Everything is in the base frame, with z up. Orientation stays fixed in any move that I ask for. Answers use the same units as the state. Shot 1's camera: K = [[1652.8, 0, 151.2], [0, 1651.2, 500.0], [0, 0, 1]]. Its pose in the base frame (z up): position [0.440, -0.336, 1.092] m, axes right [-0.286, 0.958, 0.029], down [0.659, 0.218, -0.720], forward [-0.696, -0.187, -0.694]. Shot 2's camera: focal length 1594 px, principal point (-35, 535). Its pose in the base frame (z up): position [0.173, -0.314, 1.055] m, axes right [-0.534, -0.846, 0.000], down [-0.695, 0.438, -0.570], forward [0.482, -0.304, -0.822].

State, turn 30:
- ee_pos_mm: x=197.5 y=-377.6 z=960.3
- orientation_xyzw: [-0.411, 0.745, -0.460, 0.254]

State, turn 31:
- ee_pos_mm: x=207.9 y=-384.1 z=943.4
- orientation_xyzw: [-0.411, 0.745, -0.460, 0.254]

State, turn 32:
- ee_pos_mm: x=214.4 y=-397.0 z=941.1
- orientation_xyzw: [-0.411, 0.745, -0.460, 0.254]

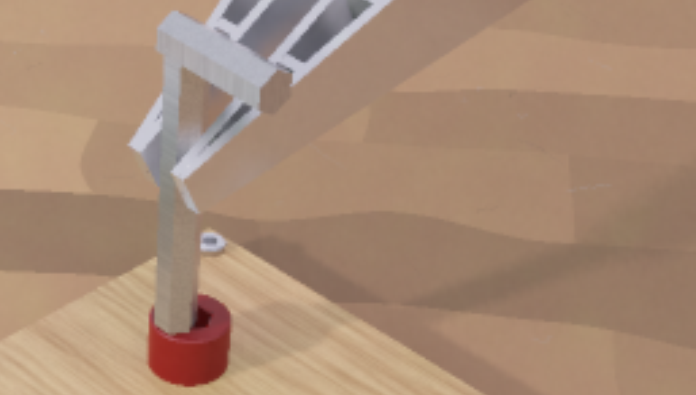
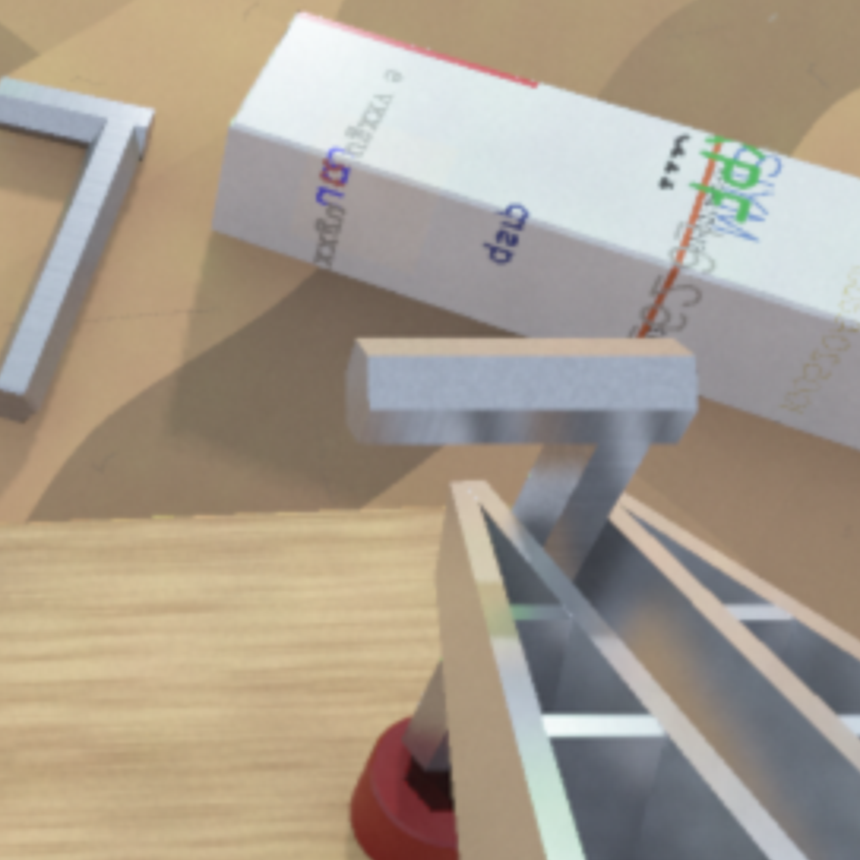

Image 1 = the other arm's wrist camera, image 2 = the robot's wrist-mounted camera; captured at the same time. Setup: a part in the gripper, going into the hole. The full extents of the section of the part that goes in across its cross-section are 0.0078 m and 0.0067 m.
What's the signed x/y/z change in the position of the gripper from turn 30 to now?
x=16.9 y=-19.4 z=-19.2
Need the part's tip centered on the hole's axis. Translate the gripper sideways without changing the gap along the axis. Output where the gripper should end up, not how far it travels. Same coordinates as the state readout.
x=211.1 y=-395.1 z=941.1
